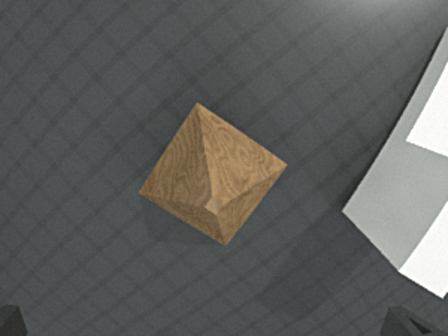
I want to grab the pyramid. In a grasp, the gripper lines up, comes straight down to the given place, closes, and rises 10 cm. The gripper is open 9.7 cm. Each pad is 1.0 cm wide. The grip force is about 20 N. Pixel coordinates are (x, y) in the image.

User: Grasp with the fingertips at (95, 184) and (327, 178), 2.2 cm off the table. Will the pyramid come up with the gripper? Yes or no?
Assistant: No
